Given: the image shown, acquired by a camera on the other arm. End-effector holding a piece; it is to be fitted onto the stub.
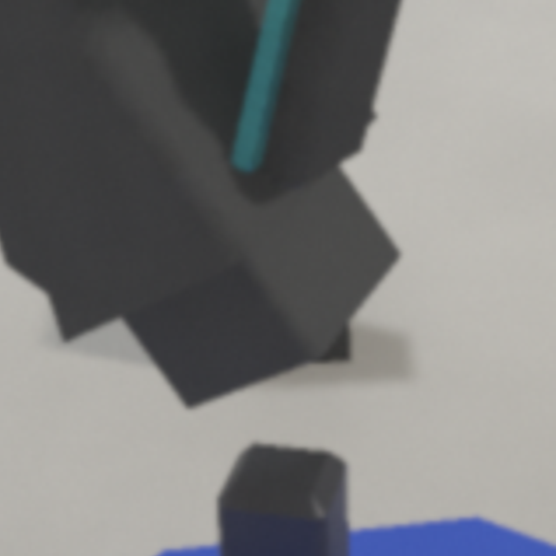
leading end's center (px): (295, 332)
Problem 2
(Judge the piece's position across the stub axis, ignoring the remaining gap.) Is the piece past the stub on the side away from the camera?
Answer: No
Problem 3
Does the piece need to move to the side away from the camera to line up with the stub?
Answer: Yes
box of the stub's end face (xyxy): [231, 441, 330, 494]
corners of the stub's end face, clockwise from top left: (253, 441), (330, 450), (312, 494), (231, 484)
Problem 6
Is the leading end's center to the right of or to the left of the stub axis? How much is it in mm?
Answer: 1.9 mm right
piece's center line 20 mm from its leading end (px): (172, 159)
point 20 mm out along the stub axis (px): (273, 283)
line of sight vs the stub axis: 58 degrees
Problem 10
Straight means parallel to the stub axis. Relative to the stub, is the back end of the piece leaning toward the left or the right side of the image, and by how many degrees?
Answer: Toward the left side, 32 degrees
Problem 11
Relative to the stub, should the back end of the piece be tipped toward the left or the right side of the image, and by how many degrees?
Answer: Toward the right side, 32 degrees
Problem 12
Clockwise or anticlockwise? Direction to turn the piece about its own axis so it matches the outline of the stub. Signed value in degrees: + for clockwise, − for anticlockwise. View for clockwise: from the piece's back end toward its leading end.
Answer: -17
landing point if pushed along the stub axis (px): (301, 474)
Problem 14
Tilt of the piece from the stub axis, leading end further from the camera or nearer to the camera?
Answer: nearer
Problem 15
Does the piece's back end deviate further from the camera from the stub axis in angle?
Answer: yes
